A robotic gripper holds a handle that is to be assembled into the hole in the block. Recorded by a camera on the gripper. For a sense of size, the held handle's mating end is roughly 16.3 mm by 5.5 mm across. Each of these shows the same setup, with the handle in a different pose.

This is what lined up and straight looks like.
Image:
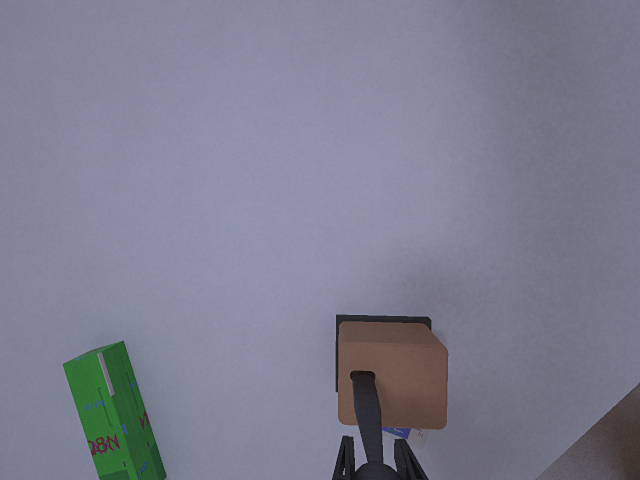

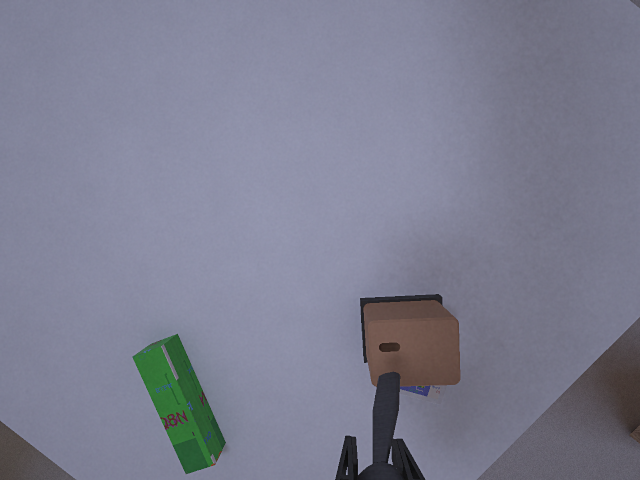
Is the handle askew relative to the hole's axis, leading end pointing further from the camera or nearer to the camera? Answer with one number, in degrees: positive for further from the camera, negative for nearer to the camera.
5
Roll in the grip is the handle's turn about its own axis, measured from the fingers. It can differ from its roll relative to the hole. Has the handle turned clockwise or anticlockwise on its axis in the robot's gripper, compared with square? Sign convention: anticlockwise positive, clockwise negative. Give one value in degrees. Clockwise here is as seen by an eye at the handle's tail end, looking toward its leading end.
20
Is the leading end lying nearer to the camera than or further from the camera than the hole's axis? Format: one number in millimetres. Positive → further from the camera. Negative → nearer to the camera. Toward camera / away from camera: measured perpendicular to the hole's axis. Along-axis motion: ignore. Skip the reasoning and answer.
-6.8
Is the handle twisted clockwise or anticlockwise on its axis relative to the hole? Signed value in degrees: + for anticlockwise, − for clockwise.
16

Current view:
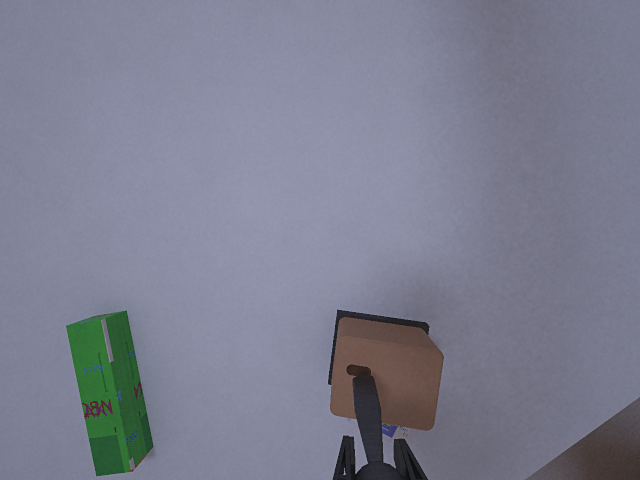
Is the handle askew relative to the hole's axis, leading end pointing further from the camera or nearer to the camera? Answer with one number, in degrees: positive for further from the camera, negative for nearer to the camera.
0
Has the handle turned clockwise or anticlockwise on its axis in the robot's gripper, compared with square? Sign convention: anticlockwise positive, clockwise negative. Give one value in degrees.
8
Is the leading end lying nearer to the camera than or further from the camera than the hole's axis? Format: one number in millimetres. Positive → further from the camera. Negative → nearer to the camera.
1.0
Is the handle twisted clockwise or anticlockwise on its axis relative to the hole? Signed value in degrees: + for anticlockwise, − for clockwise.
15
